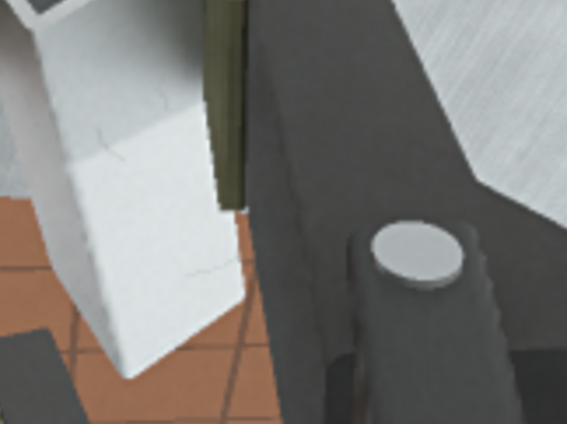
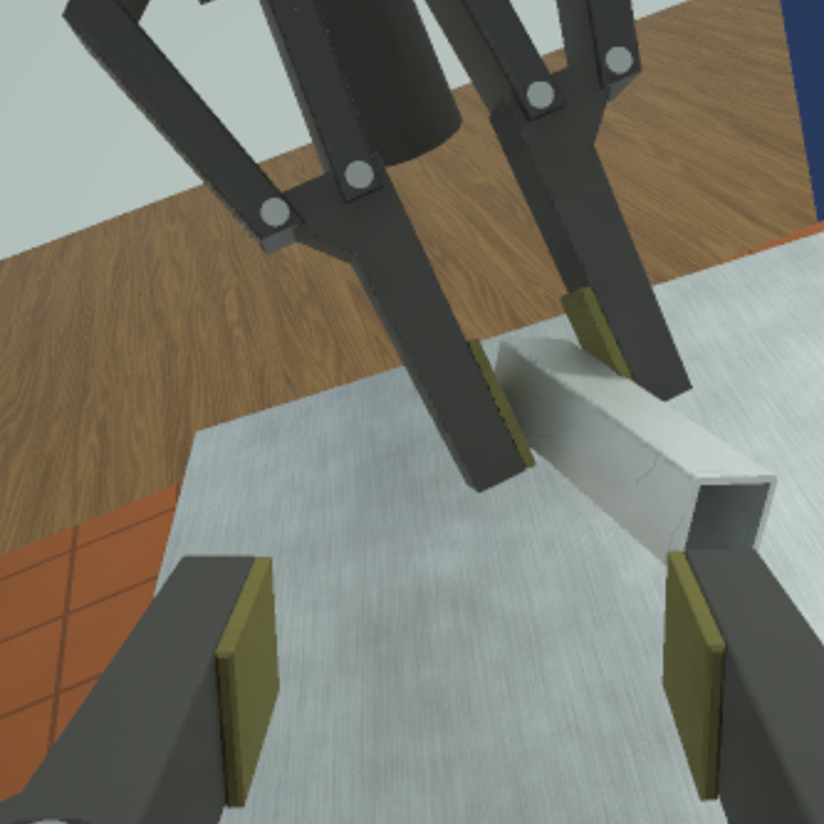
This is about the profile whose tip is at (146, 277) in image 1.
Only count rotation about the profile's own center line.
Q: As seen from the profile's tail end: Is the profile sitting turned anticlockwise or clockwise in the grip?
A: anticlockwise
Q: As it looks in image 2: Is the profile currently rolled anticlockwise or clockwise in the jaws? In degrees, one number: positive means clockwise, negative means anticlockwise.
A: 31
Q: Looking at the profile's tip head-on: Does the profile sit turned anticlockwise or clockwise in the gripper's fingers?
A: clockwise
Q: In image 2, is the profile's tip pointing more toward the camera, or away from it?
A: toward
